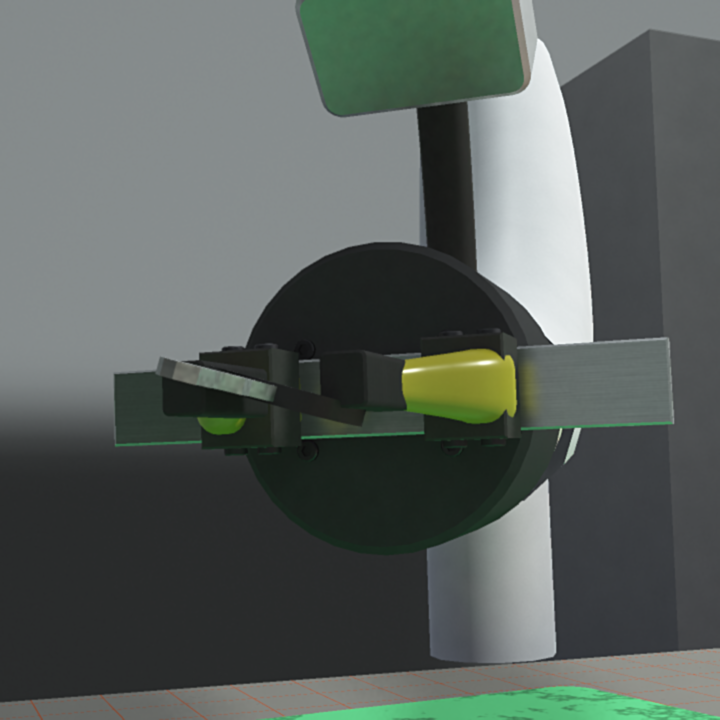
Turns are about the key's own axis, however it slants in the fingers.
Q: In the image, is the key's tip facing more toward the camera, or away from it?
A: Toward
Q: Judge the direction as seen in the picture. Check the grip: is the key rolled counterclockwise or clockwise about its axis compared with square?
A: Clockwise
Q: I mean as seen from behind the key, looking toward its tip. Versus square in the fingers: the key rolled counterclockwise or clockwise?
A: Counterclockwise
